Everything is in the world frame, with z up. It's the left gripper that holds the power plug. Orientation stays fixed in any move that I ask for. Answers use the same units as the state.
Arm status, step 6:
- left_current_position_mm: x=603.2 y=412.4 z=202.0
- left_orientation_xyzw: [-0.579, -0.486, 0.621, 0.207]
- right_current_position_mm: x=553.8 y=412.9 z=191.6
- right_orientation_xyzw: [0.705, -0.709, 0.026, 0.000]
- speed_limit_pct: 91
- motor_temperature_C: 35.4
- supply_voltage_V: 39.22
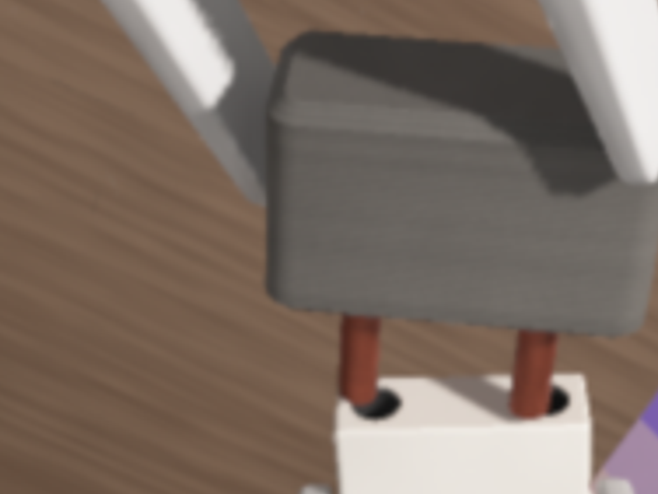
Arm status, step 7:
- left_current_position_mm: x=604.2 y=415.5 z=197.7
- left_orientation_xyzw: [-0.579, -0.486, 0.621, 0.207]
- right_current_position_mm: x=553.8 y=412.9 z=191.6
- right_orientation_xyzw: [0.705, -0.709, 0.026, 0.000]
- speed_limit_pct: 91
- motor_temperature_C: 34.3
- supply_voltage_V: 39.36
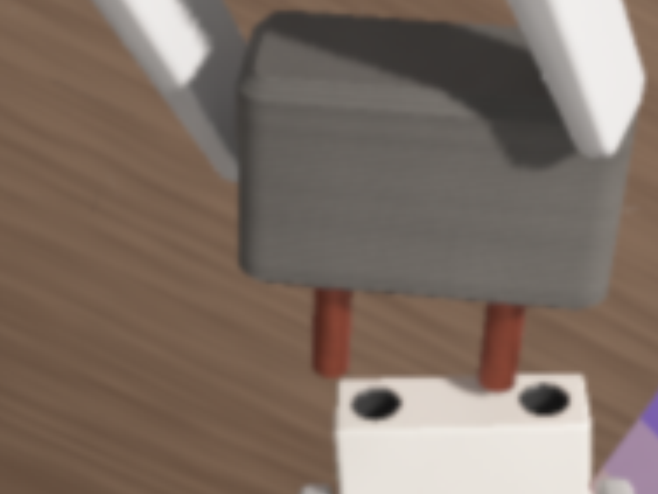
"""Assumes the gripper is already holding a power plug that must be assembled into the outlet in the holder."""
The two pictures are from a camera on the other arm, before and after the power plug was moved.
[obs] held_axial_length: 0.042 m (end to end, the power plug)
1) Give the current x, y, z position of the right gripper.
x=553.8 y=412.9 z=191.6

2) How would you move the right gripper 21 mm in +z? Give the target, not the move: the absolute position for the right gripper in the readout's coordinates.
x=553.8 y=412.9 z=212.6

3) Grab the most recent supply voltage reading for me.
39.36 V
